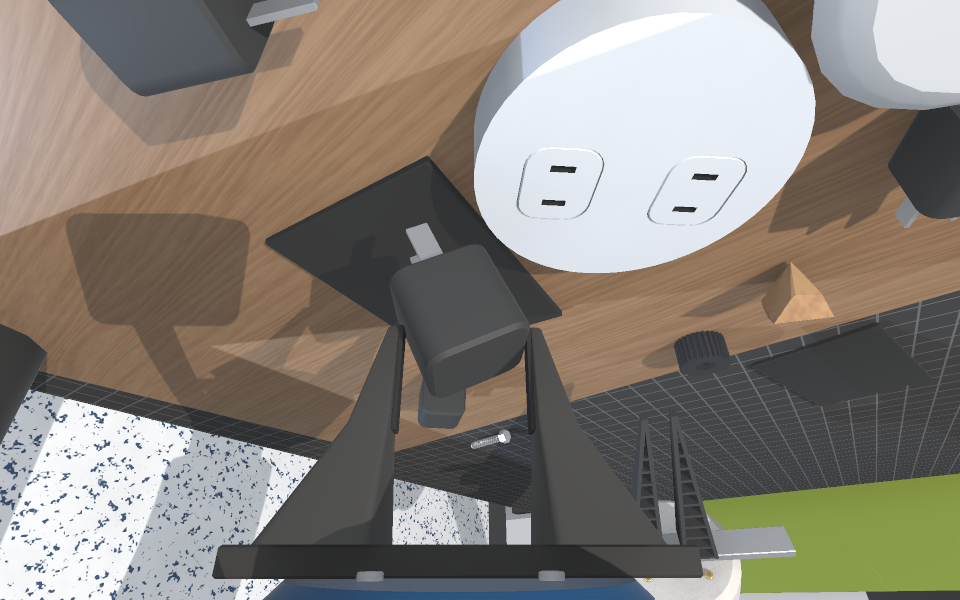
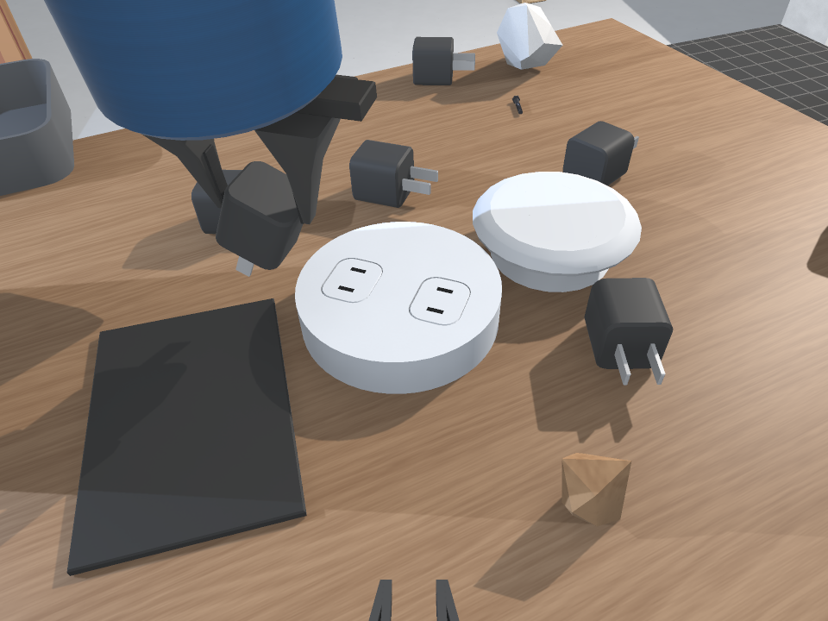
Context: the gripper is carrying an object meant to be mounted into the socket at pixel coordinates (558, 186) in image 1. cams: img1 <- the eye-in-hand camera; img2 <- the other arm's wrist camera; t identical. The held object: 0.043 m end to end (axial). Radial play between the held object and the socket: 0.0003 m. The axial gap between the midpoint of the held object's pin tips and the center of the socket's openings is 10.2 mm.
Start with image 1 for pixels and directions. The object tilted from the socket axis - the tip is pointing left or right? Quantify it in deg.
left, 25°

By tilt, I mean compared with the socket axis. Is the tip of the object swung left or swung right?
It's swung left.

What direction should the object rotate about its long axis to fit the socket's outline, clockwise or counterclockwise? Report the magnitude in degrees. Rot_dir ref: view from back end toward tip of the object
clockwise, 2°

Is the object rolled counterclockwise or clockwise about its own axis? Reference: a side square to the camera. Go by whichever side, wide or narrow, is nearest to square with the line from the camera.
clockwise

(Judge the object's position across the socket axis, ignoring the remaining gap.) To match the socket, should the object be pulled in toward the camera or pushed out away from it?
Pulled in

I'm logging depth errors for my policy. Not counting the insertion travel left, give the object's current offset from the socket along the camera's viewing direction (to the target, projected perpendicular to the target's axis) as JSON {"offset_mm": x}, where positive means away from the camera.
{"offset_mm": 10.3}

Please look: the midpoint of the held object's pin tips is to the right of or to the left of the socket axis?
left

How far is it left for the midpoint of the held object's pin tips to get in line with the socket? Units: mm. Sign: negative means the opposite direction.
-40.7

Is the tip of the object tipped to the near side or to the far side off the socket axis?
near side

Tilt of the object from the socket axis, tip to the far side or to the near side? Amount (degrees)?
near side, 2°
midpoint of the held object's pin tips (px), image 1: (417, 241)
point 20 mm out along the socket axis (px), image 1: (565, 241)
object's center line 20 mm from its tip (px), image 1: (444, 293)
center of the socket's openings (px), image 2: (352, 279)
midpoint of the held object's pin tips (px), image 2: (250, 263)
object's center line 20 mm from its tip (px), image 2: (259, 232)
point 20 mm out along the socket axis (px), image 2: (347, 243)
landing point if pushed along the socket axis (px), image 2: (255, 280)
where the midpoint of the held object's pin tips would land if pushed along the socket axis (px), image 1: (419, 215)
